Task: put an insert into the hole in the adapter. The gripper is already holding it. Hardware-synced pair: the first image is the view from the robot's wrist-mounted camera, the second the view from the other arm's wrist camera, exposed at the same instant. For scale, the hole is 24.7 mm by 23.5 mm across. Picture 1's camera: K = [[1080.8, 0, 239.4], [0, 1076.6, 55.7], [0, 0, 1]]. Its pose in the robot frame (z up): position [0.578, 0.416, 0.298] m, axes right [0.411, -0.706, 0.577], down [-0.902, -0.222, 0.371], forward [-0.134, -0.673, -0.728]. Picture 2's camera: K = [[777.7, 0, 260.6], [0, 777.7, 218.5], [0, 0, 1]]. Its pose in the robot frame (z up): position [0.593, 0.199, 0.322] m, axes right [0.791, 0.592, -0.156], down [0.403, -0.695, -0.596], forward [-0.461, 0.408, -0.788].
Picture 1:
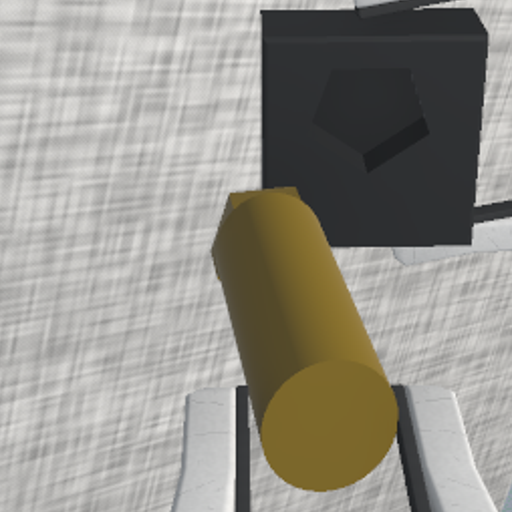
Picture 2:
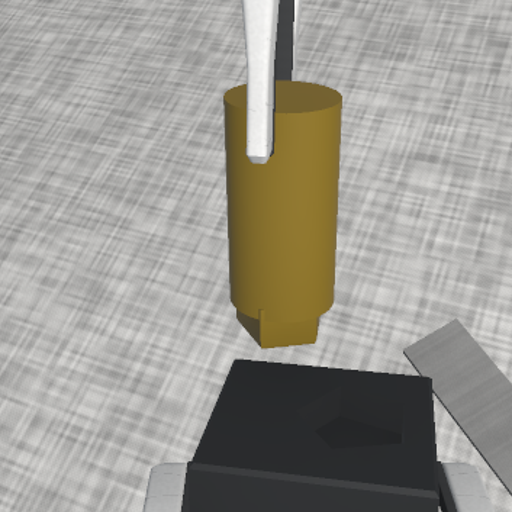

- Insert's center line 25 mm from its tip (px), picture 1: (286, 300)
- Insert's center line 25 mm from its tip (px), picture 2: (282, 234)
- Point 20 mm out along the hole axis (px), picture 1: (381, 164)
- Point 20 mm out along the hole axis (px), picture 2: (360, 334)
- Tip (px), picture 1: (262, 227)

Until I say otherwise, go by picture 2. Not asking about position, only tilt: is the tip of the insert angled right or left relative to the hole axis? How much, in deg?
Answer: 0.3° right
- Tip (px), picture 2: (281, 325)

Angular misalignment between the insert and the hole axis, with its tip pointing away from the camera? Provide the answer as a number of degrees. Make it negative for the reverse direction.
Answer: 8.8
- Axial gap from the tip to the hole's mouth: 10 mm
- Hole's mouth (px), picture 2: (355, 417)
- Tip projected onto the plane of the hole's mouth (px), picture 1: (261, 202)
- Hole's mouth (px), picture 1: (369, 116)
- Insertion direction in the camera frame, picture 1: [0.00, -0.39, 0.92]

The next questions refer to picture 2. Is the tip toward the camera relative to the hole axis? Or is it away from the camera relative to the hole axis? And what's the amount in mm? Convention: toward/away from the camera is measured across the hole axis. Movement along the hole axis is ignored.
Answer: 23 mm away

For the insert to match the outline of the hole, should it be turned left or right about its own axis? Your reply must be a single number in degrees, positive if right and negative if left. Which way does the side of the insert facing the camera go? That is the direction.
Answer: -0.9
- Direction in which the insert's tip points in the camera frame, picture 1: [-0.16, -0.37, 0.91]
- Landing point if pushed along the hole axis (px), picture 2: (281, 360)
